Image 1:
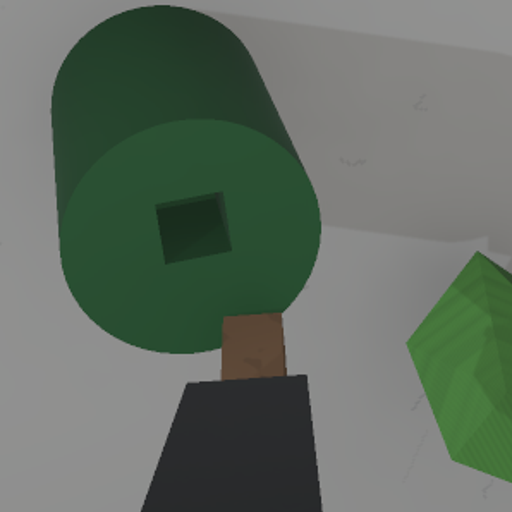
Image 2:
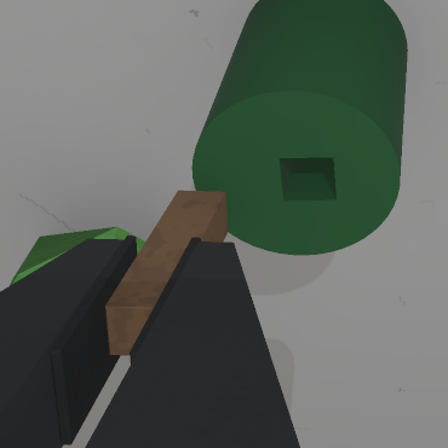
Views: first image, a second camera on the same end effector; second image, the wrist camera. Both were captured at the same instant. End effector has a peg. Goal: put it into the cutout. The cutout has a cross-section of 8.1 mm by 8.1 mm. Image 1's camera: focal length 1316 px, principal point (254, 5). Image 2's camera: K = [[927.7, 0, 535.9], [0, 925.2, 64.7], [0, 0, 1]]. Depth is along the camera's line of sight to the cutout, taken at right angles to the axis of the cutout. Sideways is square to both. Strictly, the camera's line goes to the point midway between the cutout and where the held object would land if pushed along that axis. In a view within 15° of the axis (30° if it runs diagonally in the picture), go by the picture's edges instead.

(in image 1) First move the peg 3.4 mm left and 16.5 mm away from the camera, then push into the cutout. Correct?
Not yet. That move goes the wrong way. Swing the peg's rear end 10.1° right, pivoting on its leading end. Turn it 2.2° counterclockwise, as seen from its rear end. Shift the peg 3.4 mm left and 16.5 mm toward the camera. Then push it straight in.

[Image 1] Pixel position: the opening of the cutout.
(194, 228)

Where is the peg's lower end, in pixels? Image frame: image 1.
(254, 338)

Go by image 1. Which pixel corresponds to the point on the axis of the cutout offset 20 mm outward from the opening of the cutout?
(218, 319)

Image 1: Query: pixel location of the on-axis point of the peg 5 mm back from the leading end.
(254, 363)

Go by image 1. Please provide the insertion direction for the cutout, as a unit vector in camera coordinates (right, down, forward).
[-0.17, -0.32, 0.93]

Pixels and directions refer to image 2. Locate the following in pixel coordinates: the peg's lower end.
(203, 211)

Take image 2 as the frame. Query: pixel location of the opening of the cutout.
(308, 179)

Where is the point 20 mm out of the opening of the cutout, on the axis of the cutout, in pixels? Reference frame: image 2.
(290, 268)

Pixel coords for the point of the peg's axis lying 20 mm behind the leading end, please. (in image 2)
(163, 283)

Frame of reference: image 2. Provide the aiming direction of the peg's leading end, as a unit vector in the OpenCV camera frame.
[-0.07, -0.34, 0.94]

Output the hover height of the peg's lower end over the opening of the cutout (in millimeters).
0.8

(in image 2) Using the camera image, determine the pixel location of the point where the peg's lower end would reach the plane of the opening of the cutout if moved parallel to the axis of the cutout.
(204, 207)

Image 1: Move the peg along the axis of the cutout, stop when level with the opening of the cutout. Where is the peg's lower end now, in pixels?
(253, 334)

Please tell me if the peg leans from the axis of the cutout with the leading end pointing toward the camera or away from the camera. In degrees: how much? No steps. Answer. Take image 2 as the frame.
9.1° away

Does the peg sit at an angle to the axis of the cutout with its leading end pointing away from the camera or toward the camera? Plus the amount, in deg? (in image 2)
9.1° away

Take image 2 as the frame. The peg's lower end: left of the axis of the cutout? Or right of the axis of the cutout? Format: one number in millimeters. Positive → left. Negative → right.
13.8
